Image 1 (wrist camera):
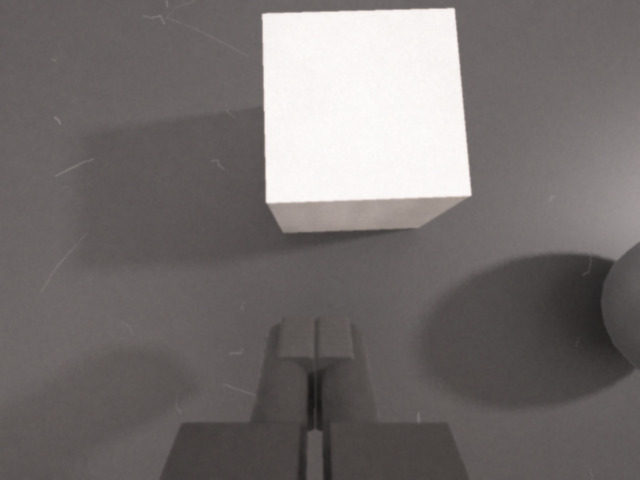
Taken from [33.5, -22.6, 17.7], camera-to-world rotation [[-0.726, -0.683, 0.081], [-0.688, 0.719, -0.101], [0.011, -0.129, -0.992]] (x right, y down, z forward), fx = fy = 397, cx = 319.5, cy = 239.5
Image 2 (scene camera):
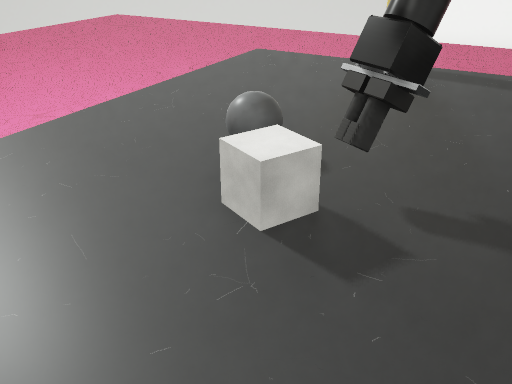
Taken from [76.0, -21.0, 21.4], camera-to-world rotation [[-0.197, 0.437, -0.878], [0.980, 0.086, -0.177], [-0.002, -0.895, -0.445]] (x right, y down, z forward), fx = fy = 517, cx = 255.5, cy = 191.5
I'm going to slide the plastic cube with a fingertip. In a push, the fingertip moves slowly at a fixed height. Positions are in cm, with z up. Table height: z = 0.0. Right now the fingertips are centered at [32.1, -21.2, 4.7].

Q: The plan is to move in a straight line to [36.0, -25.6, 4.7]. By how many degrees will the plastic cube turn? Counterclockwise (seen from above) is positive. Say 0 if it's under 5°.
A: -8

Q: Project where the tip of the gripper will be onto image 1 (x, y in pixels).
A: [323, 173]

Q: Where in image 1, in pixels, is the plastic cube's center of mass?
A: [354, 139]

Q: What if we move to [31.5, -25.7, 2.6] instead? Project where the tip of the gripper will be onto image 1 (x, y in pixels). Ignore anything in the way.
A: [409, 267]

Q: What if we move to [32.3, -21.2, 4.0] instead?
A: [311, 345]

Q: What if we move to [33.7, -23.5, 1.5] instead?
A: [326, 271]

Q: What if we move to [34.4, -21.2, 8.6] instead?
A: [241, 306]
